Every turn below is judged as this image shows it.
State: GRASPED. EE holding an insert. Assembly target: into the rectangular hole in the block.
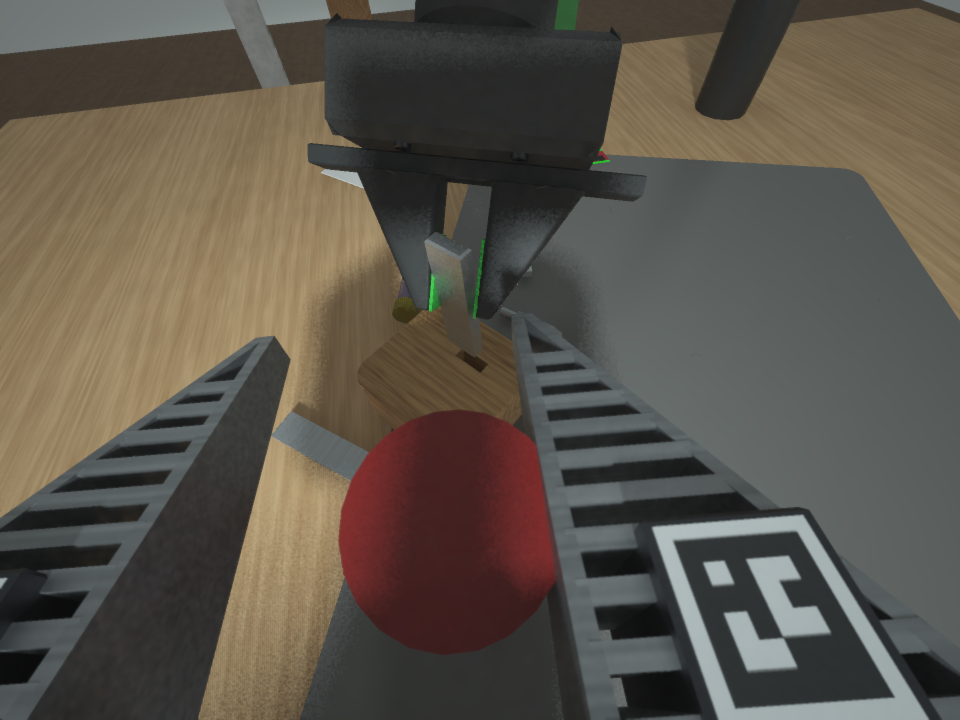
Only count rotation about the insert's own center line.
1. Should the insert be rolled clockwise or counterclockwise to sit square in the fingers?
Counterclockwise
